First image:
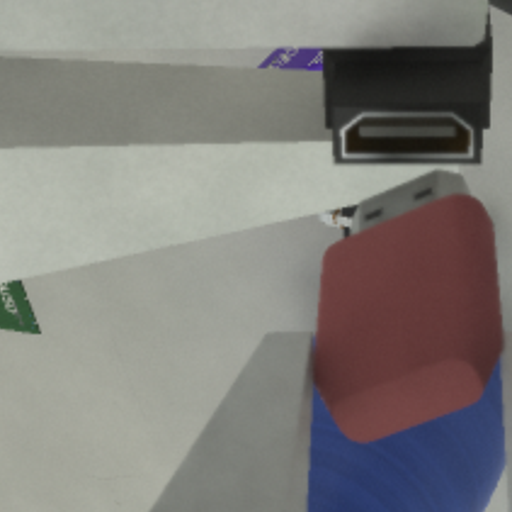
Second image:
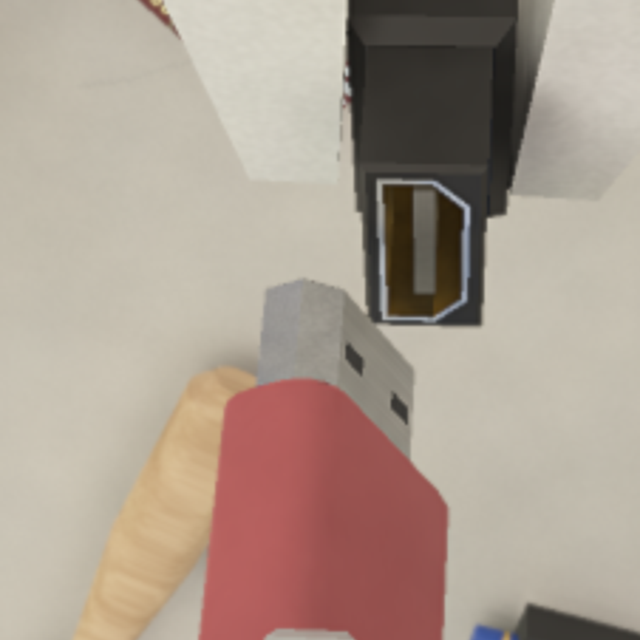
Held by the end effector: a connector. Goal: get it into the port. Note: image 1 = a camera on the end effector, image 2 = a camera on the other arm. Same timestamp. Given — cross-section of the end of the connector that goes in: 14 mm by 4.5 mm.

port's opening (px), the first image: (407, 135)
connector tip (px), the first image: (407, 199)
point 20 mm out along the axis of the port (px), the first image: (407, 231)
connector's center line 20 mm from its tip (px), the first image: (407, 303)
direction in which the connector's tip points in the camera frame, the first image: [0.00, -0.64, 0.77]
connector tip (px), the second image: (350, 335)
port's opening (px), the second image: (423, 253)
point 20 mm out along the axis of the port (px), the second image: (409, 518)
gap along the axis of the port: 6.7 mm
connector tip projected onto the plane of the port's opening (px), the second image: (356, 251)
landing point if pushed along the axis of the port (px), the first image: (407, 168)

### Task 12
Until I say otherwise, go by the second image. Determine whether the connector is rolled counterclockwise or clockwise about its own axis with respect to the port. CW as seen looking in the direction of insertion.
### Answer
counterclockwise

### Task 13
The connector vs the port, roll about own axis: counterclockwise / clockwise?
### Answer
counterclockwise

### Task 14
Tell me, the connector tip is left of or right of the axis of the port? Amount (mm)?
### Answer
4.5 mm left
